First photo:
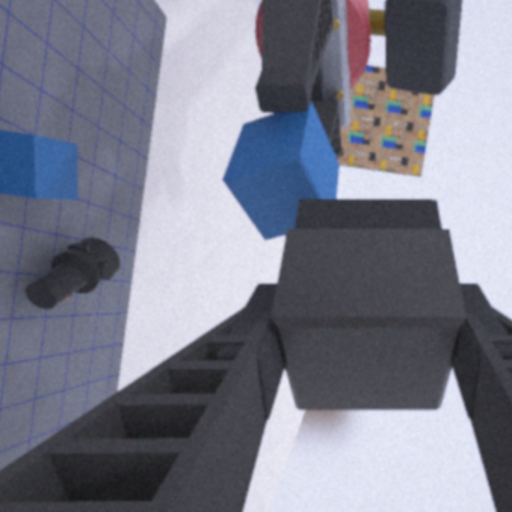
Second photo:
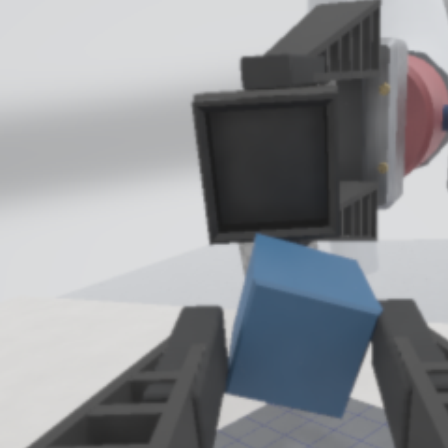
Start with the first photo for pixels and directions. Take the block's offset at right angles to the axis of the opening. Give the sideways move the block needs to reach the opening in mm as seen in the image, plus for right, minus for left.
+30.0 mm

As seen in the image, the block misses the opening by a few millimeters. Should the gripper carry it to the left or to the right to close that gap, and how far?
To the right, 30.0 mm
